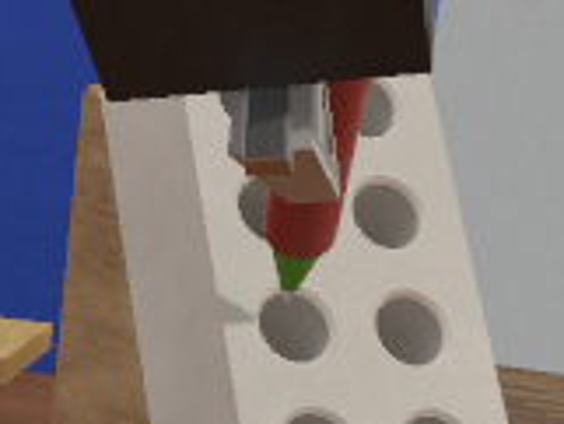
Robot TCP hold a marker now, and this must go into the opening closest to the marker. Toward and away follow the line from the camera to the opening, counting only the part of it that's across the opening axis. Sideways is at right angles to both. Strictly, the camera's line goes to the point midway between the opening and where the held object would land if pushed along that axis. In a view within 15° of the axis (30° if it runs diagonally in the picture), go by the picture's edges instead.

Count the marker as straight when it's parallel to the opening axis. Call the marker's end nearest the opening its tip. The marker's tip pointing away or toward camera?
away
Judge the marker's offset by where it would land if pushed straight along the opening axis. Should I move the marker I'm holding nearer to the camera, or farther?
I should move it farther.
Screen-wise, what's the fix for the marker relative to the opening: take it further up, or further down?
Take it further down on the screen.
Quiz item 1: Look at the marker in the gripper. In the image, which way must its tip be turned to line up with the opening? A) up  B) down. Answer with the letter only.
A
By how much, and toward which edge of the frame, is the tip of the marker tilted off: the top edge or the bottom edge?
21° toward the bottom edge
